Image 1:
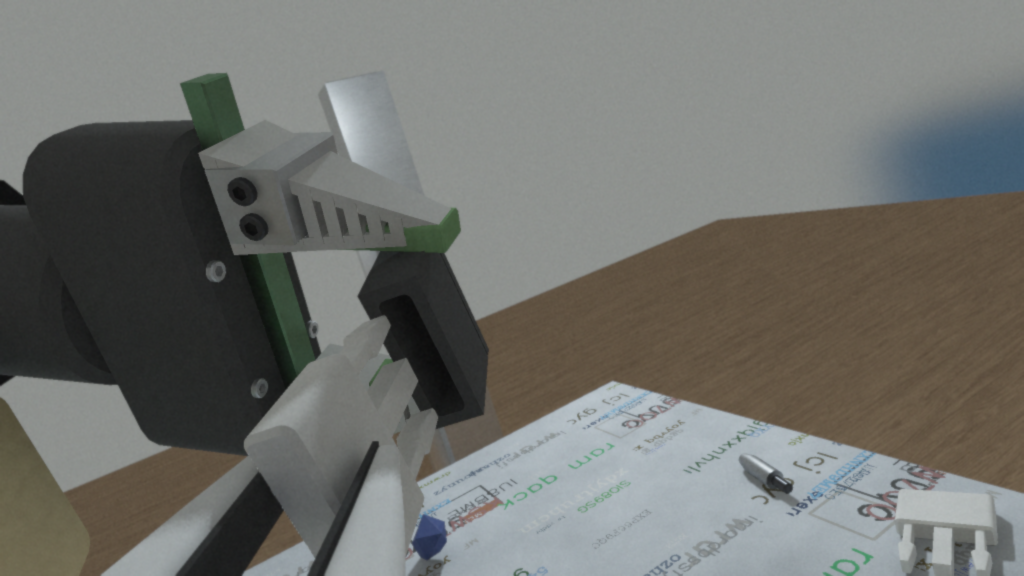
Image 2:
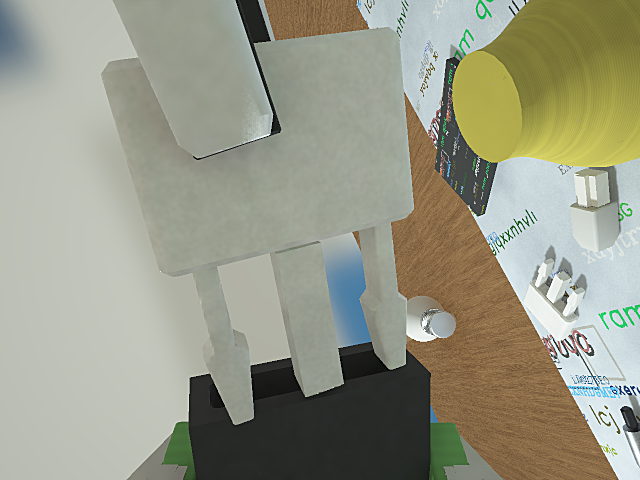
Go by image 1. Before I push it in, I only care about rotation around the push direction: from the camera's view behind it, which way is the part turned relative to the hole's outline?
Counterclockwise

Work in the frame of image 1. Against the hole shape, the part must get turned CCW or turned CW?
CW

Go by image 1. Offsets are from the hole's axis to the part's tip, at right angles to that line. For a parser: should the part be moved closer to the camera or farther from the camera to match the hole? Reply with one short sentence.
It should be moved closer to the camera.

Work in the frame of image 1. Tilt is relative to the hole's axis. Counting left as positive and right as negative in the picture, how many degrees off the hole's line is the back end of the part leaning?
6°

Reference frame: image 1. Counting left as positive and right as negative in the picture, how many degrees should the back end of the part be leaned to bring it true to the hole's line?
-6°

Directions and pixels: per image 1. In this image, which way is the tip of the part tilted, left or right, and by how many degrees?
Right, 6 degrees

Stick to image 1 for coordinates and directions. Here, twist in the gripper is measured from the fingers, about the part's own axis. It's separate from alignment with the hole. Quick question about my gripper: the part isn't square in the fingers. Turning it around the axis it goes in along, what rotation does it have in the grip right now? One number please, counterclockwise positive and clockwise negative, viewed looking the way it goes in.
23°

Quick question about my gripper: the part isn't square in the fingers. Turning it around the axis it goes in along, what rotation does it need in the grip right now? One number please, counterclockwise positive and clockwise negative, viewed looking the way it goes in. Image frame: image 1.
-23°

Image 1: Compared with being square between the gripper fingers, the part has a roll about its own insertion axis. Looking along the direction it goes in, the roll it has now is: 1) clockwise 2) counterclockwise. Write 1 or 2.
2

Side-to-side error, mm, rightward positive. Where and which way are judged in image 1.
-4 mm

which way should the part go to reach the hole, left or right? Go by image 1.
right

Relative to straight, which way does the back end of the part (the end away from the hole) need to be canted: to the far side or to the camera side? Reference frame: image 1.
Far side

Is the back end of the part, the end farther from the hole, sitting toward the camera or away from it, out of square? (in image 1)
Toward the camera

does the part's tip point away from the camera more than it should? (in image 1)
yes
